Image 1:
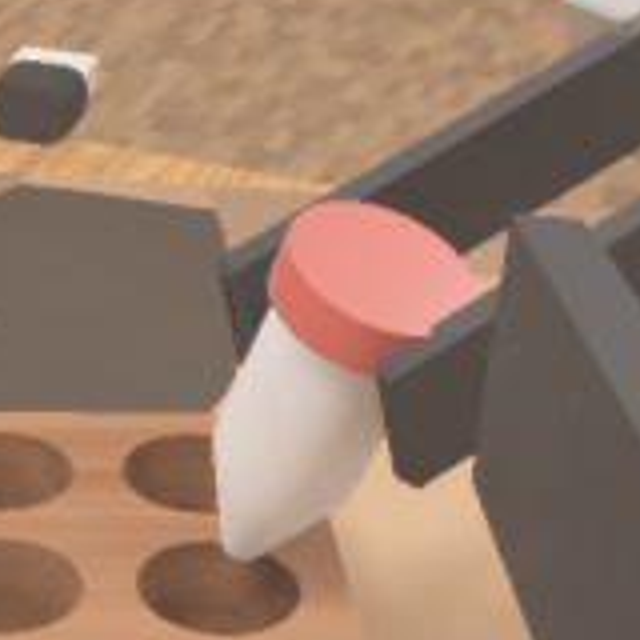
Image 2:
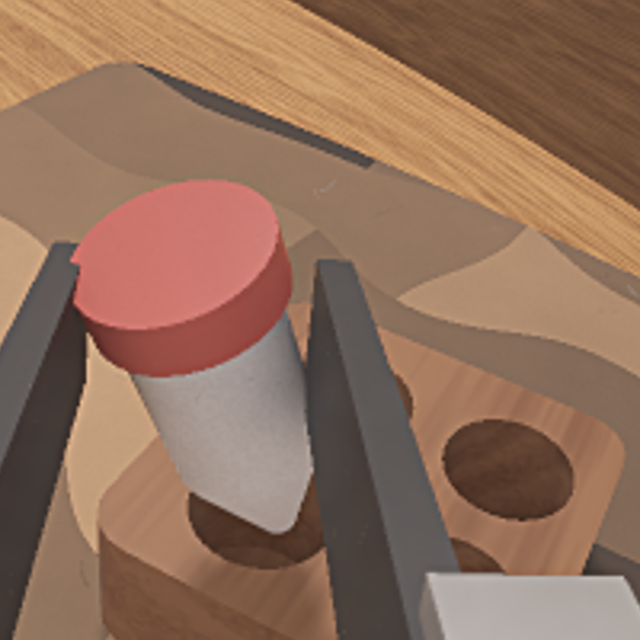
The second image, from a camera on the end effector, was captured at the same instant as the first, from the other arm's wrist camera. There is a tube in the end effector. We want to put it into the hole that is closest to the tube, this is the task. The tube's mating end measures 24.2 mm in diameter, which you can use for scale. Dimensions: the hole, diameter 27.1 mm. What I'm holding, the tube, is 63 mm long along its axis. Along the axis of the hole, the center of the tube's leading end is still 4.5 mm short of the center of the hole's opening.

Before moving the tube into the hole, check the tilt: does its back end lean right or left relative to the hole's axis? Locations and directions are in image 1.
Right
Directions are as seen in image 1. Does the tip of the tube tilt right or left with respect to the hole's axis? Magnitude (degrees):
Left, 16°
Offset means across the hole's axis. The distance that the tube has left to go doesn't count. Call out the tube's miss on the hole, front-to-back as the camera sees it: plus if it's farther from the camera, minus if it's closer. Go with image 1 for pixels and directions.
+5.5 mm
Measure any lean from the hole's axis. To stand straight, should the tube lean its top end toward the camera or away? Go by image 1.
away
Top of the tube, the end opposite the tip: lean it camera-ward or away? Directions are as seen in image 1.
Away
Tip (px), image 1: (239, 546)
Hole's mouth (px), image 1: (218, 586)
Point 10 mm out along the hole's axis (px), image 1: (222, 535)
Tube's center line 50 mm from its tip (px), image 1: (351, 328)
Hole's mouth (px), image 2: (262, 509)
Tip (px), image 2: (279, 518)
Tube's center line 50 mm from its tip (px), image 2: (197, 316)
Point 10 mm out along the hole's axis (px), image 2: (267, 472)
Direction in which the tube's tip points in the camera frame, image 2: [0.29, 0.70, 0.66]
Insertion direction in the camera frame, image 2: [-0.05, 0.77, 0.63]
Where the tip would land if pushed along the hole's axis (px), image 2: (276, 534)
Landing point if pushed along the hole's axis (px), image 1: (237, 569)
